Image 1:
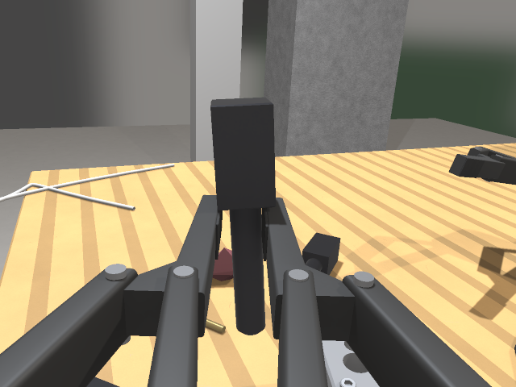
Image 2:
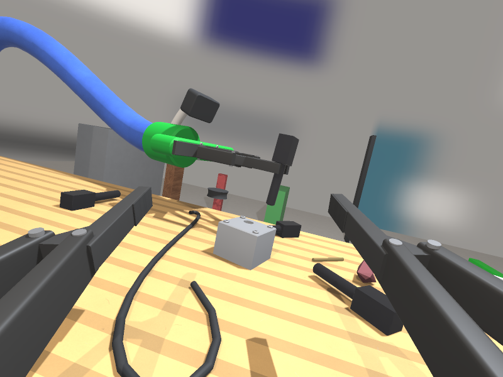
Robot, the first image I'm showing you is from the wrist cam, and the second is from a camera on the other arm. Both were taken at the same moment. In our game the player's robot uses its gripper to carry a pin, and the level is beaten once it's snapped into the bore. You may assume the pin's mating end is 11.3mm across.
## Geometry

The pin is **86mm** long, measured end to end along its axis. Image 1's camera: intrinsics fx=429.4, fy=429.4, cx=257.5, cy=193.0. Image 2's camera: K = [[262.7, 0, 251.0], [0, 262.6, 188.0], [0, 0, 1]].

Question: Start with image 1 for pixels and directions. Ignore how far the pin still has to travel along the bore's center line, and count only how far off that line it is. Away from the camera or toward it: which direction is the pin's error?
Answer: Toward the camera.
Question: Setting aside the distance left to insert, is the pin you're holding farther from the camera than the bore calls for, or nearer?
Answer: Nearer
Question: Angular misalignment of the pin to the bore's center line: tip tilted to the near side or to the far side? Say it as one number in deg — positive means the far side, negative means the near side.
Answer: -1
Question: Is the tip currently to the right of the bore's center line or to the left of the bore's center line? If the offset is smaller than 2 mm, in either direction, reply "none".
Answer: left
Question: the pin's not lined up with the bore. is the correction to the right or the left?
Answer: to the right
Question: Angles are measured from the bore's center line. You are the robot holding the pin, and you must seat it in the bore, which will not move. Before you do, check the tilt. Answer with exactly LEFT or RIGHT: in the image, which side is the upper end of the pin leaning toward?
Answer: LEFT
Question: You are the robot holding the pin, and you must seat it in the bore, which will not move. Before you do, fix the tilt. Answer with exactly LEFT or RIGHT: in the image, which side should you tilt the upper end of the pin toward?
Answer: RIGHT
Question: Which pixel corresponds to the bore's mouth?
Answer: [357, 362]
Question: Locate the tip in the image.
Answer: [251, 328]
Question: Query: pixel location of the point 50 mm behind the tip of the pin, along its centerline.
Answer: [245, 206]
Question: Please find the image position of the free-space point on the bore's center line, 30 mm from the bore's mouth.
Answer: [367, 299]
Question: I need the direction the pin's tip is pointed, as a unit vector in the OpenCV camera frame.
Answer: [0.03, 0.95, 0.31]
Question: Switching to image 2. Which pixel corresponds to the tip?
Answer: [269, 204]
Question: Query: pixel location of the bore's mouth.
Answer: [248, 222]
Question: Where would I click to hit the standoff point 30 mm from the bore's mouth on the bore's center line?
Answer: [253, 195]
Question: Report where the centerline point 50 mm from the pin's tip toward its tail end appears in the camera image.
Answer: [281, 165]
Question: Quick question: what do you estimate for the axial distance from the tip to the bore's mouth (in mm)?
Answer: 16.2 mm
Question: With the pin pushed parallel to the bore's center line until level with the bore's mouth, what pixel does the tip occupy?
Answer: [267, 217]
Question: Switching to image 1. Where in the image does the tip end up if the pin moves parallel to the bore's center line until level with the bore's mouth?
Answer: [249, 362]
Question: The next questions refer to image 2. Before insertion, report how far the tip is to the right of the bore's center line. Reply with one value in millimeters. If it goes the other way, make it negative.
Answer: +20.2
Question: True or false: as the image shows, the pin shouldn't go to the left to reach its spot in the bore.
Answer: False
